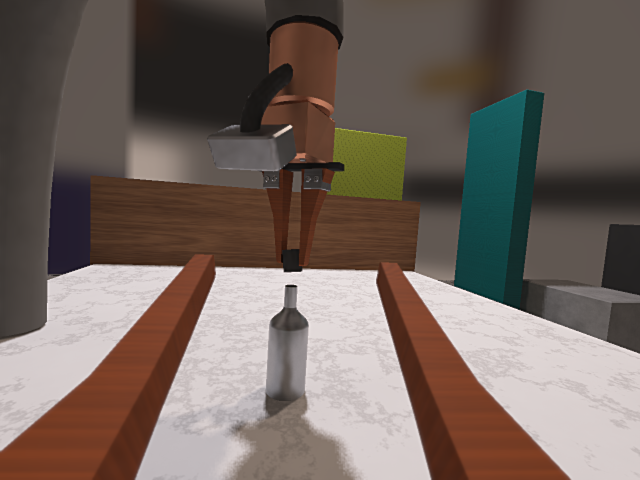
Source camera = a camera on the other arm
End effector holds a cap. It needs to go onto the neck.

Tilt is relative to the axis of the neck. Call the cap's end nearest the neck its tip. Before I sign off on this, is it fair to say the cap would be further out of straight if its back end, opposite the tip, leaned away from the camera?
Yes
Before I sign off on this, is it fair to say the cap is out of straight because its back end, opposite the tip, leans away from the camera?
Yes
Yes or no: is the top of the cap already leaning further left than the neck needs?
yes
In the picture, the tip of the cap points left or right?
right
